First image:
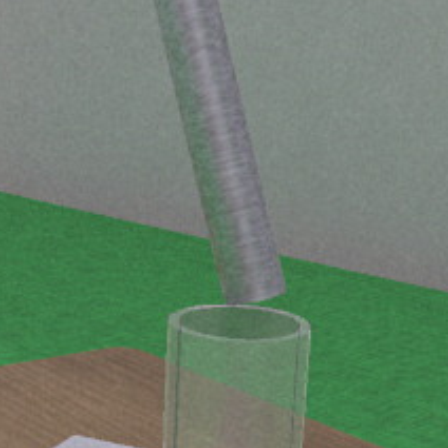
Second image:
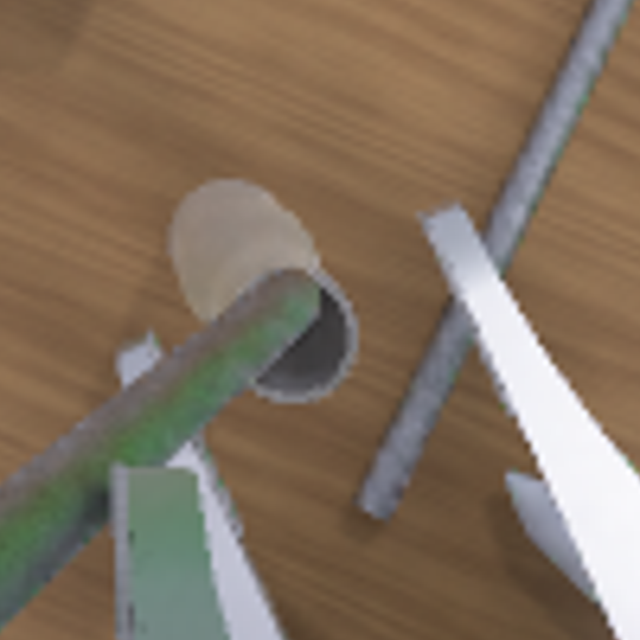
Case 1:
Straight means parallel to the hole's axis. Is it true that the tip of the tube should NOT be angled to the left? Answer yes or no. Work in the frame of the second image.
no

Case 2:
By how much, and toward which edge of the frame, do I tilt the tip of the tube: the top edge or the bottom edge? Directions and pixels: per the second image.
2° toward the bottom edge

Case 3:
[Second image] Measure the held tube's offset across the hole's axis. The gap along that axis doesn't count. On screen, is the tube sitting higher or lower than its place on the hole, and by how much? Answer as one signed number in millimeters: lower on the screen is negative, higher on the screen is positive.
+5 mm

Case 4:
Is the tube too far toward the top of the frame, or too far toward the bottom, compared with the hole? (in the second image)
Too far toward the top

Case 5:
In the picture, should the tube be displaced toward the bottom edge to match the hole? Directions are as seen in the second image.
Yes
